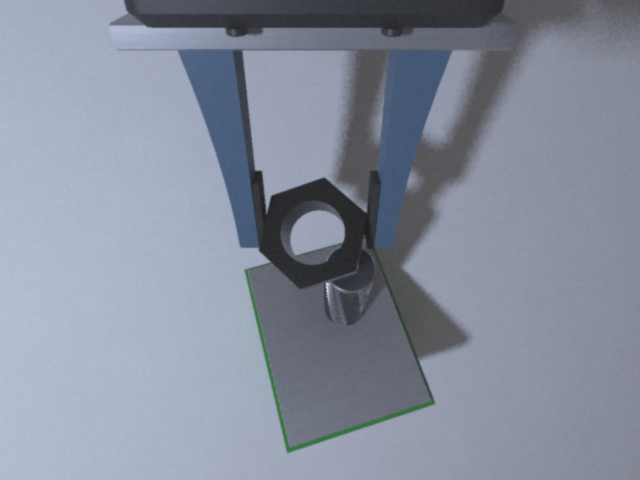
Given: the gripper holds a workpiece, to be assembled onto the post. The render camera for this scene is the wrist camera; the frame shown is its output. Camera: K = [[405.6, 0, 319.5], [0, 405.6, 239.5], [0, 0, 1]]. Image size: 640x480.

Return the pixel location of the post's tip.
(350, 267)
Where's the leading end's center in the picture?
(318, 238)
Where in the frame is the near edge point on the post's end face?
(349, 290)
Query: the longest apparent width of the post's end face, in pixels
49 px
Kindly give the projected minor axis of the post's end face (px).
45 px
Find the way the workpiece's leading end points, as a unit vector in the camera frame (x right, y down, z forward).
[0.11, 0.12, 0.99]
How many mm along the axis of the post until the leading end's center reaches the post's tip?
8.7 mm
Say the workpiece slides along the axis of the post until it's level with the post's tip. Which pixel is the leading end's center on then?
(318, 248)
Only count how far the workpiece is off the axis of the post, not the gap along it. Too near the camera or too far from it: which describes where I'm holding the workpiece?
Too far from it.
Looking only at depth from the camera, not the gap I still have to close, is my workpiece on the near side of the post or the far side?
It's on the far side.
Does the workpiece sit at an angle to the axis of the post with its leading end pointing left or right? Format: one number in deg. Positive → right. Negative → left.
5
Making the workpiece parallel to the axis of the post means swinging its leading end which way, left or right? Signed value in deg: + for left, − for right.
5
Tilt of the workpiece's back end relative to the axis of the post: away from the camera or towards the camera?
Towards
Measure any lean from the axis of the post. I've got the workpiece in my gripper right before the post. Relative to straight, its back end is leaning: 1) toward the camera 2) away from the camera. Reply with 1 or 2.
1
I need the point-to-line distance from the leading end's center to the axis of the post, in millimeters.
14.1 mm
